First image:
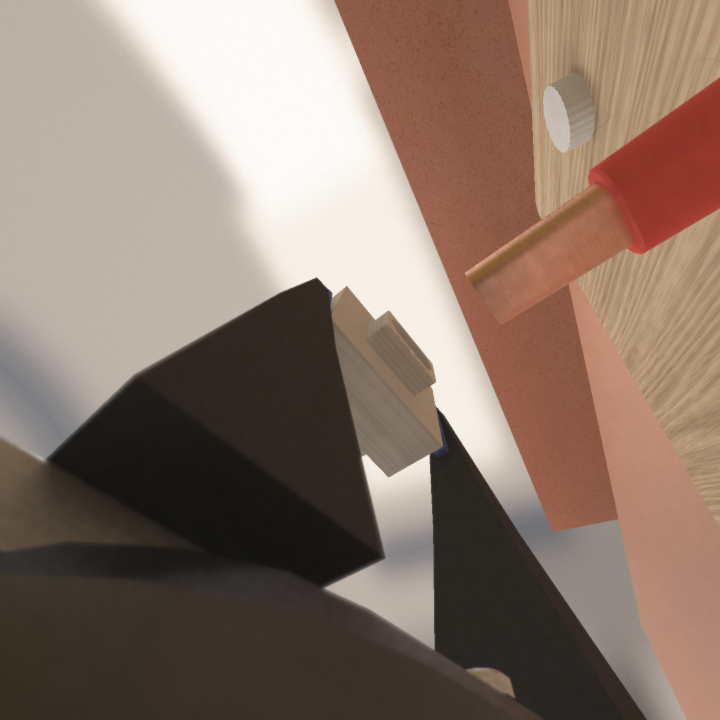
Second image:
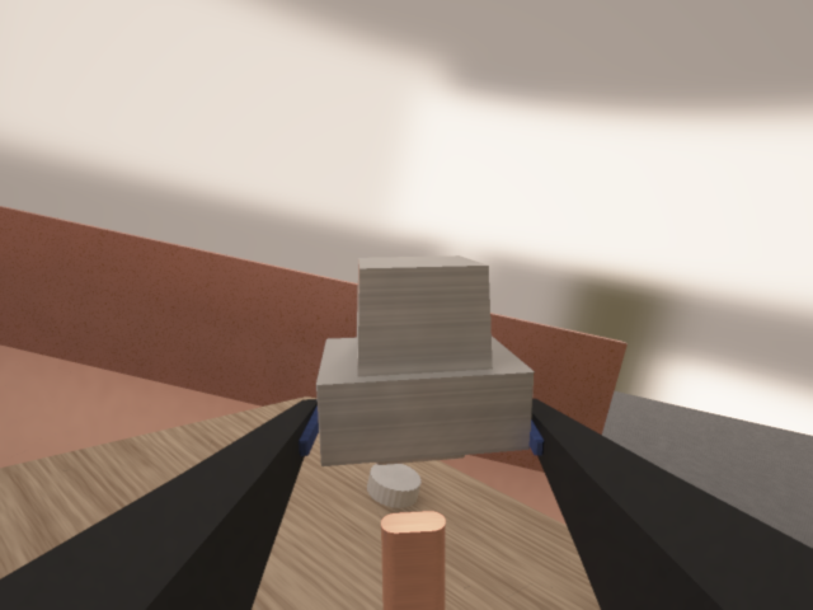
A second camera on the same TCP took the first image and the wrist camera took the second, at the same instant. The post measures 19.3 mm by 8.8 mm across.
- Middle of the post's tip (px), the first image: [483, 299]
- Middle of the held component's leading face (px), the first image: [412, 345]
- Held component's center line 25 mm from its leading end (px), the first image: [351, 387]
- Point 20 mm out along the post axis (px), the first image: [426, 336]
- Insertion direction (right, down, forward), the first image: [0.76, -0.52, -0.39]
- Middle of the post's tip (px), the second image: [413, 521]
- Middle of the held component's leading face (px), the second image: [417, 448]
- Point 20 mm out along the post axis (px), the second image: [412, 458]
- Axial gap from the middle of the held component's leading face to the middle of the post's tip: 25 mm
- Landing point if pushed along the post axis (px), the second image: [418, 527]
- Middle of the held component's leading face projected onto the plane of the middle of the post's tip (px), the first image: [482, 299]
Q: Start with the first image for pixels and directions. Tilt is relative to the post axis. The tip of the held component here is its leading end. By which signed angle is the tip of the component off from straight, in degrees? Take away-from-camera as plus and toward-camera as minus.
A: +4°
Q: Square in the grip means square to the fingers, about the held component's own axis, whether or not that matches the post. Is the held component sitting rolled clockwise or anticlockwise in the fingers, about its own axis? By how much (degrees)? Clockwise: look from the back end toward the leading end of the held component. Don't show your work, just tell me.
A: Anticlockwise, 8°
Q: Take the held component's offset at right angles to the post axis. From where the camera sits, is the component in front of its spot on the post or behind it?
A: in front
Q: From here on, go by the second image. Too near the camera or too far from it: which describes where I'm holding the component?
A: Too near the camera.
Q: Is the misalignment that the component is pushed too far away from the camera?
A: No
